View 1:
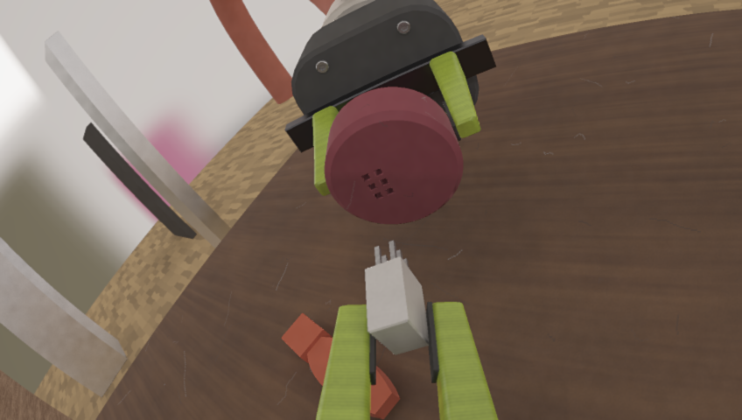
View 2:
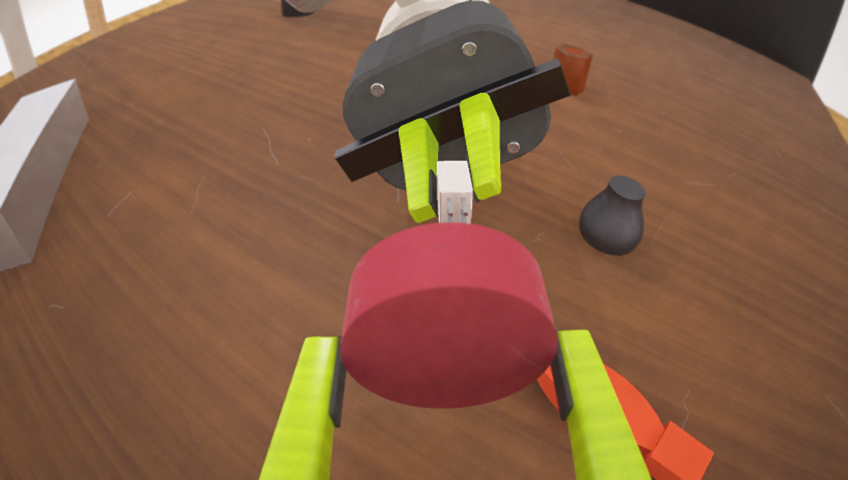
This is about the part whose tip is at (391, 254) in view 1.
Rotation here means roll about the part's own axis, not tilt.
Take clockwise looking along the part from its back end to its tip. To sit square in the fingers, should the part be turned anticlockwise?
No
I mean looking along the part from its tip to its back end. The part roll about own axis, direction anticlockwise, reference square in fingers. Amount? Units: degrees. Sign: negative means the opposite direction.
-24.7
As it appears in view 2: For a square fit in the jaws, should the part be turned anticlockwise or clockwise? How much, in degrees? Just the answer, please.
24.7 degrees anticlockwise
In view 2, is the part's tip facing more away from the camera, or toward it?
Toward
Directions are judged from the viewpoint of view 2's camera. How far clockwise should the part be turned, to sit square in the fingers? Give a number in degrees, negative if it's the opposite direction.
-24.7
